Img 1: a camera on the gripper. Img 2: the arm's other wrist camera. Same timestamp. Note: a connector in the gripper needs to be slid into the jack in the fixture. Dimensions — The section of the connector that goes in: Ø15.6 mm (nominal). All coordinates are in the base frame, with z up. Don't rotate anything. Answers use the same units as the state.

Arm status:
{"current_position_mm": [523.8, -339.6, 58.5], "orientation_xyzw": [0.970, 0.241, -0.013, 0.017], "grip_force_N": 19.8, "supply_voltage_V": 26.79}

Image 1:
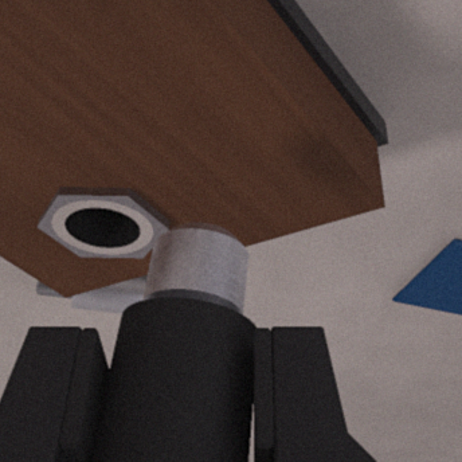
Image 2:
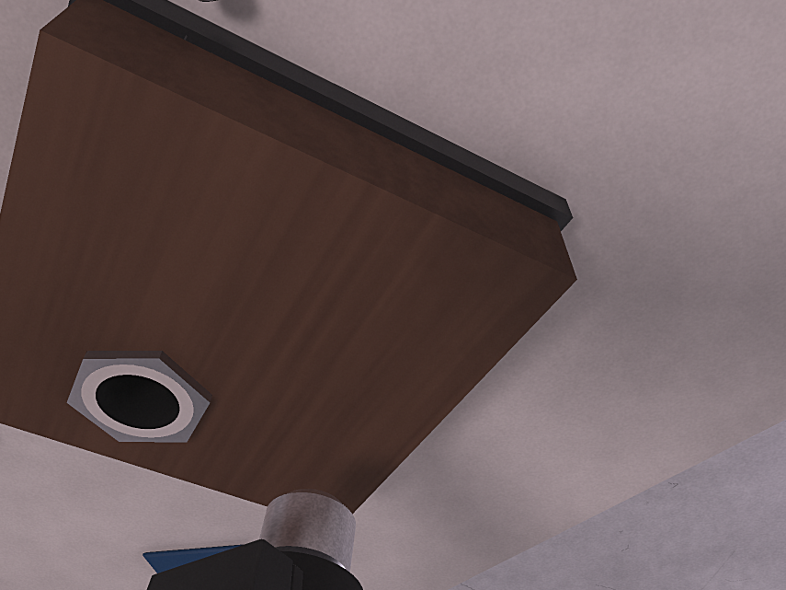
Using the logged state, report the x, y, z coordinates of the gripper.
[523.8, -339.6, 58.5]

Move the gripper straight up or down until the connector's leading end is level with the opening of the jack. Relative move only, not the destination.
[0.0, 0.0, -16.2]

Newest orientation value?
[0.970, 0.241, -0.013, 0.017]
